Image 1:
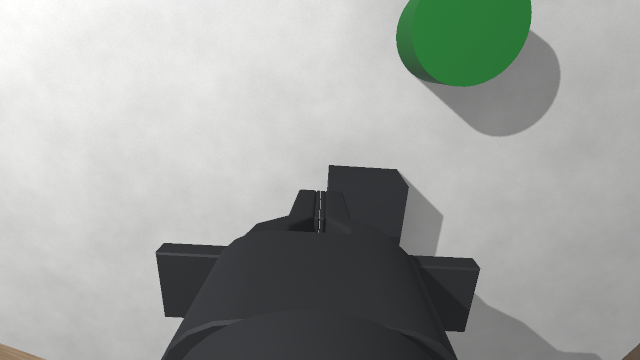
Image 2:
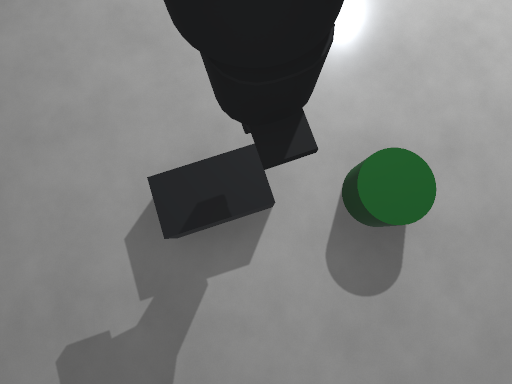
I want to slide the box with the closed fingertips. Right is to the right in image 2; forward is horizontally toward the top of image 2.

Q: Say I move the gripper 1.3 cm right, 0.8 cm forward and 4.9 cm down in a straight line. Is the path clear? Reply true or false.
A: true
